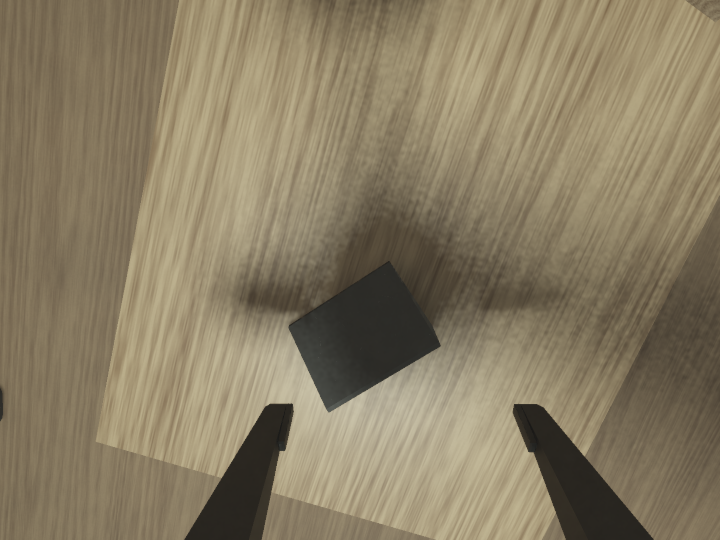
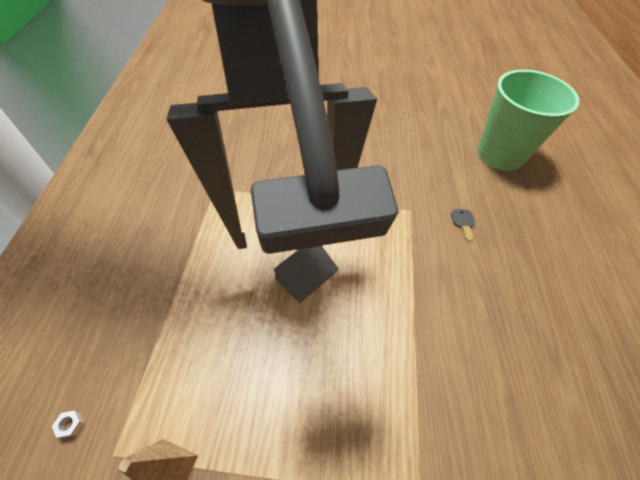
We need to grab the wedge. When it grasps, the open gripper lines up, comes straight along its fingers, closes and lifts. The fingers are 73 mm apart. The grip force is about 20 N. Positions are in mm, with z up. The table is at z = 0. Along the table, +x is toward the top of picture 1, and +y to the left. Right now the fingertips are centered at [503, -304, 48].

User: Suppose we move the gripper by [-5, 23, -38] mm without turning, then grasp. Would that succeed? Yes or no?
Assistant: No

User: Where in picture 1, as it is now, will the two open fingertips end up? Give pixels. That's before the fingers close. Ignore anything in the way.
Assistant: [257, 368] and [426, 367]

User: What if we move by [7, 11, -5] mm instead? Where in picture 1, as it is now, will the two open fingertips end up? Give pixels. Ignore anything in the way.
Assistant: [264, 381] and [477, 381]
